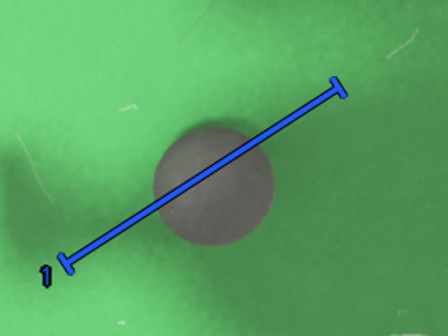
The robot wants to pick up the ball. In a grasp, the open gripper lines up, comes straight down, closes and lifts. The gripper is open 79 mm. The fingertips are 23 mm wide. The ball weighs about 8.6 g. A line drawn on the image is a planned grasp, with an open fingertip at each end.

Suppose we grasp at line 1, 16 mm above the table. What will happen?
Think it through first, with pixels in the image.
Open fingertips: (65, 263) and (338, 87)
Way in: clear.
The fingers overlap it by 14 mm from their tips.
Width at the pads: 29 mm
Once gripped, the pads press on it about 10° from head-on.
Weight: about 8.6 g
Center of mass: (212, 187), 4 mm horizontally from the middle of where it's gripped
The pads can hold that.
Answer: It's held firmly, and lifts cleanly.
